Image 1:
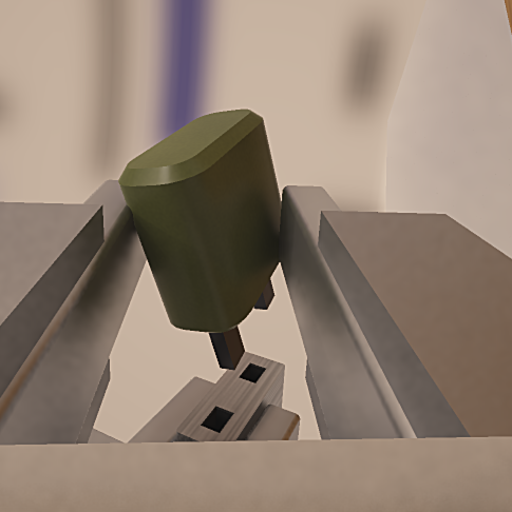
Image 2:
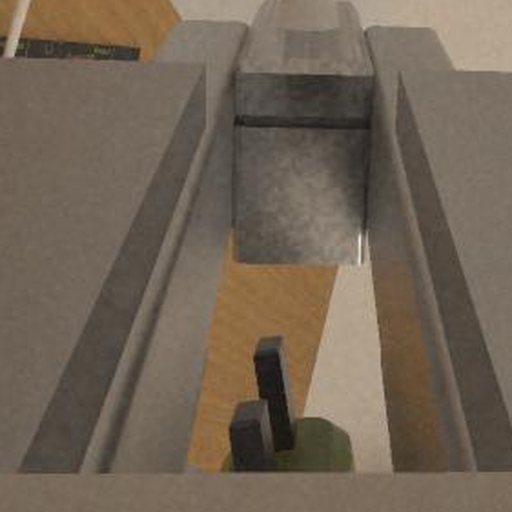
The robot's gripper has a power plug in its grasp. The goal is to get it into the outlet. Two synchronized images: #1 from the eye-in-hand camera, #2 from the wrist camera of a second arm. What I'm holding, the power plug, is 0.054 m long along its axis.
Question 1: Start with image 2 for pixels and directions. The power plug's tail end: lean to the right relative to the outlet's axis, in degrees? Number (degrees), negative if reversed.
10

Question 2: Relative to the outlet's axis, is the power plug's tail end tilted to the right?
Yes

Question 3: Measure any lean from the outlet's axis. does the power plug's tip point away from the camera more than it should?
yes

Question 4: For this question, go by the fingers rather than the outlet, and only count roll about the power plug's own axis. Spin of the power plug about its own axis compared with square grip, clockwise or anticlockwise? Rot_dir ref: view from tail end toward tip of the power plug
Clockwise

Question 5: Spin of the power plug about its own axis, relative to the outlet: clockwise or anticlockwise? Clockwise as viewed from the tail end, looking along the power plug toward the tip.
Anticlockwise

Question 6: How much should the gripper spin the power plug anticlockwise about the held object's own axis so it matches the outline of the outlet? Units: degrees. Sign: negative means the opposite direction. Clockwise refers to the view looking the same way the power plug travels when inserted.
-2

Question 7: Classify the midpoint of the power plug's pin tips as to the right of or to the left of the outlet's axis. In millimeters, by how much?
5.4 mm left

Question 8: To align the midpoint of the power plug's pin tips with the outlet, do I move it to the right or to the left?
Right

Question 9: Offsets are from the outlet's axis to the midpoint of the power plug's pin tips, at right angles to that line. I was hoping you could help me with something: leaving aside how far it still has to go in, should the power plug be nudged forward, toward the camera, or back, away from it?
back

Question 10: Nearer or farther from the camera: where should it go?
farther
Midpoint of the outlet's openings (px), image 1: [236, 394]
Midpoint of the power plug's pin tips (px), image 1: [250, 330]
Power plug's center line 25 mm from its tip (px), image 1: [227, 249]
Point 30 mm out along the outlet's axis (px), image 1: [240, 302]
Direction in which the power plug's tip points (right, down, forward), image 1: [0.21, 0.89, 0.39]
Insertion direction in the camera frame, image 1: [-0.05, 0.96, 0.28]
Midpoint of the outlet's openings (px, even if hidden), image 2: [301, 192]
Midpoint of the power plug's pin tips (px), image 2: [258, 373]
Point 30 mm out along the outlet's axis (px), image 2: [296, 382]
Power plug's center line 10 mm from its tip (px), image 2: [269, 444]
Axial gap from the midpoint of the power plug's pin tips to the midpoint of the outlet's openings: 25.4 mm
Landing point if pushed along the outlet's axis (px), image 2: [261, 205]
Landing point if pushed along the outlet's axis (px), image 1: [246, 410]

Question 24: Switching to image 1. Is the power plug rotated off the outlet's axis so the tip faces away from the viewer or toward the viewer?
Away

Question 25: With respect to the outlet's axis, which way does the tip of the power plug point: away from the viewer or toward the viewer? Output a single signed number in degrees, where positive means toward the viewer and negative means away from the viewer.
-8

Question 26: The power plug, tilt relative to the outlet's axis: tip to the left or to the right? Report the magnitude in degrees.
15° right

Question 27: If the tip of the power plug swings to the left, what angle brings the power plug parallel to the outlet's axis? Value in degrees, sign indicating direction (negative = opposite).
15
